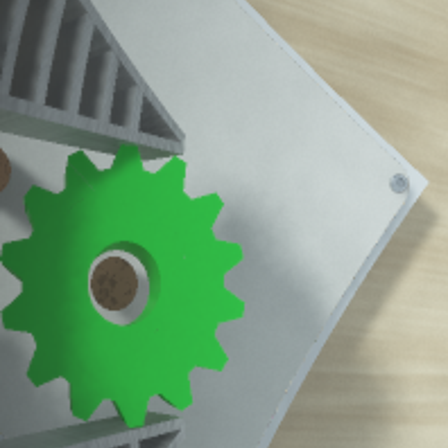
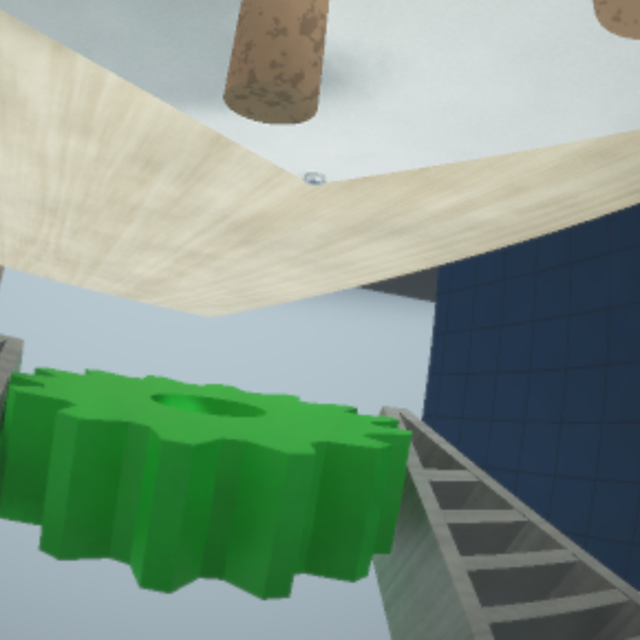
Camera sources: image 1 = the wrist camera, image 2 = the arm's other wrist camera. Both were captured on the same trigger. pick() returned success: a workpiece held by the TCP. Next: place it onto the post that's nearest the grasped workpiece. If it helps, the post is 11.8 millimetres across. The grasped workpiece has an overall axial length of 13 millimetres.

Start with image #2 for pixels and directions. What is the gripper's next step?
Tilt the workpiece's back end 2 deg left and 7 deg toward the camera, pivoting on its leading end. Shift the workpiece 1.0 mm right and 0.7 mm toward the camera. Then push it straight on.
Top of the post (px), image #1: (114, 283)
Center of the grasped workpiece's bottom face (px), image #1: (116, 288)
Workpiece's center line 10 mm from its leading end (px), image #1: (122, 284)
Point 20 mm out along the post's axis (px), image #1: (113, 283)
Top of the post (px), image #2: (270, 104)
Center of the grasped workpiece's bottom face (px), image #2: (208, 405)
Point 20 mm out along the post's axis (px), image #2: (244, 263)
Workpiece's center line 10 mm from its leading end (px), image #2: (195, 490)
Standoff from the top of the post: 36.4 mm
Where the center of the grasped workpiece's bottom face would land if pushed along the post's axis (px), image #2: (261, 105)
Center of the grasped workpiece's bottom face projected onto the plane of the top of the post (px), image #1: (117, 287)
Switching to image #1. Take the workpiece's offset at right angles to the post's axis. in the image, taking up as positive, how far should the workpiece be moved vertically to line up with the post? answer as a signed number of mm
+0.9 mm
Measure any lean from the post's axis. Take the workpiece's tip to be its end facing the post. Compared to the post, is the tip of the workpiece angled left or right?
Left.
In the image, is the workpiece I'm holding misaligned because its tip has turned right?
No
